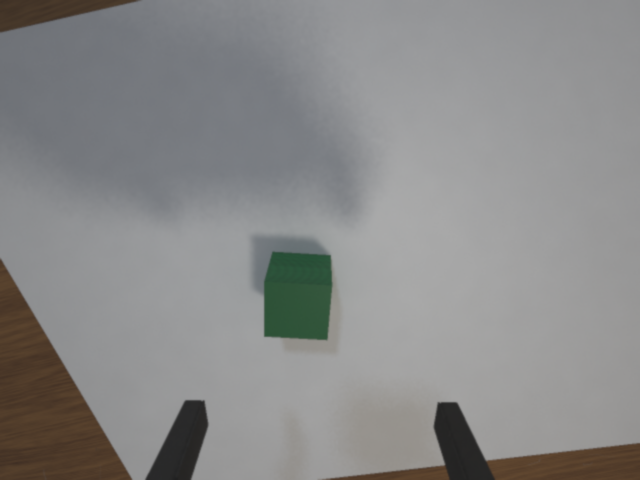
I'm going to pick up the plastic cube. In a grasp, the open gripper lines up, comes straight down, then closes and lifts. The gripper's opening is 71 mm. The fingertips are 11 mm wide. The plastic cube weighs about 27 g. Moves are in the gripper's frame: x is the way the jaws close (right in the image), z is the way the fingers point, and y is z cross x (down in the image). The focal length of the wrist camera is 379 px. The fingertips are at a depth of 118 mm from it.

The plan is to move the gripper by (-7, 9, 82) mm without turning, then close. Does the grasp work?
Yes
